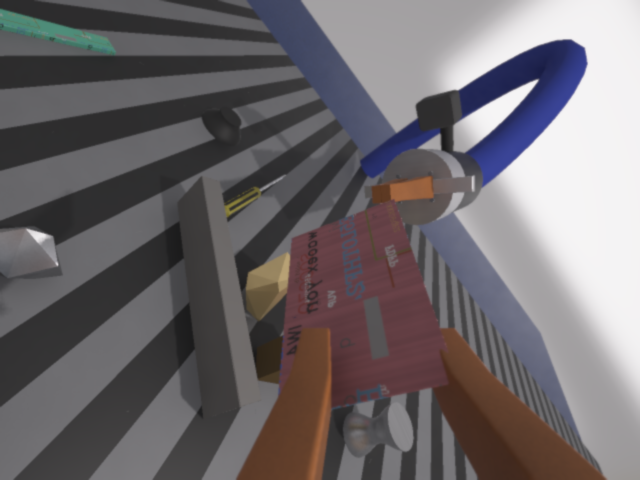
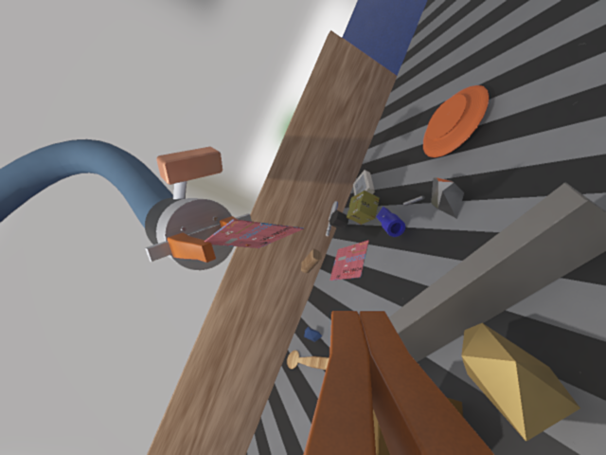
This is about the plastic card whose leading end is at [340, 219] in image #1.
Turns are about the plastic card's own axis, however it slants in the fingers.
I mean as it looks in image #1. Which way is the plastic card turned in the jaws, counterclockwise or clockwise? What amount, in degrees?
25° counterclockwise

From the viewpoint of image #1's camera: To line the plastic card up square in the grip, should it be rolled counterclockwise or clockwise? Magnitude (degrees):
25° clockwise
